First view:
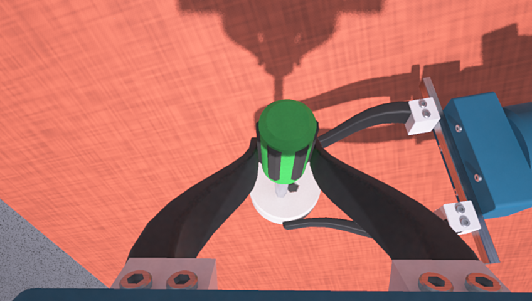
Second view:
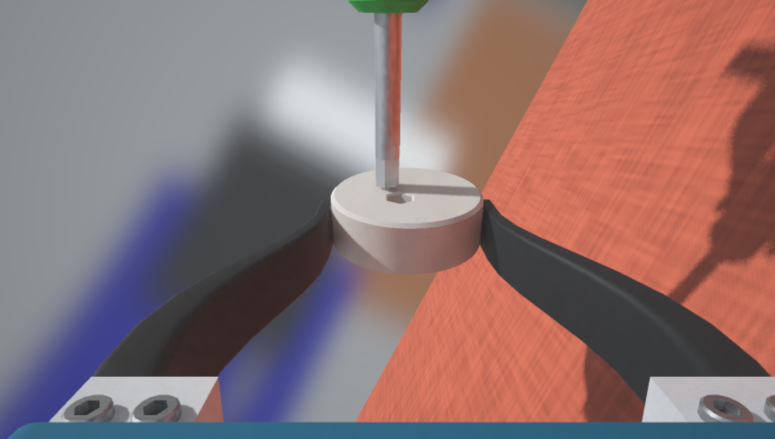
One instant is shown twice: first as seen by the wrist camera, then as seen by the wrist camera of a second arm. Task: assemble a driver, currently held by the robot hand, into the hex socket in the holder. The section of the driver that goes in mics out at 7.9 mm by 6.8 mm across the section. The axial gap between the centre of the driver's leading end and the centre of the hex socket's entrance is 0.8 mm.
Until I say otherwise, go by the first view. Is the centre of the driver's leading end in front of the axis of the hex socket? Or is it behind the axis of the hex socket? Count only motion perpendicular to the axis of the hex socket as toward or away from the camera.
in front

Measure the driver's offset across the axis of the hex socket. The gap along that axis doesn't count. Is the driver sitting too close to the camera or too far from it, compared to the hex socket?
Too close

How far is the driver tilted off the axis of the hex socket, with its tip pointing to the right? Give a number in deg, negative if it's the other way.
0

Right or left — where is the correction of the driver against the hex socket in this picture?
Right

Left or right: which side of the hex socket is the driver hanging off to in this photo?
left

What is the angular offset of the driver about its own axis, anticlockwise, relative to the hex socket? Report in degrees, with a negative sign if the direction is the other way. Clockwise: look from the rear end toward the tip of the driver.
-14

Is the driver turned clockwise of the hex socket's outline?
Yes.
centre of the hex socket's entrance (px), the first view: (292, 185)
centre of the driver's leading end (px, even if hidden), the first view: (280, 192)
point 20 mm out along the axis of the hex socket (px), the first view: (294, 176)
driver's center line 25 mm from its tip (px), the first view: (282, 181)
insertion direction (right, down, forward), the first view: [0.01, 0.40, 0.92]
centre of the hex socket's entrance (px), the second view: (400, 197)
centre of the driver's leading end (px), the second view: (387, 185)
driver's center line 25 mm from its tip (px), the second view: (387, 109)
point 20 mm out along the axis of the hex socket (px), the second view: (400, 135)
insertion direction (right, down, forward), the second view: [0.00, 0.91, 0.41]
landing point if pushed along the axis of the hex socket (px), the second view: (387, 187)
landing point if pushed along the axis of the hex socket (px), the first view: (280, 192)

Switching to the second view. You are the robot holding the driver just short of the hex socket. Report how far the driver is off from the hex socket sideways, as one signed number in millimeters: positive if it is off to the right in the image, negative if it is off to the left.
-4 mm

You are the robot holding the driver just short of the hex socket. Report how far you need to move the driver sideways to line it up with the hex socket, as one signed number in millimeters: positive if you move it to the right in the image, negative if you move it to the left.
+4 mm
